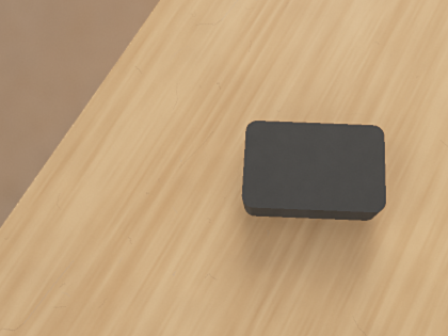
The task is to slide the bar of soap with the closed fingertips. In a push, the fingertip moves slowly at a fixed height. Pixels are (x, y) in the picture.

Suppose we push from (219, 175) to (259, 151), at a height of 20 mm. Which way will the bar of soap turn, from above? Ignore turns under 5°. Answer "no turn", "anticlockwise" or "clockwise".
clockwise
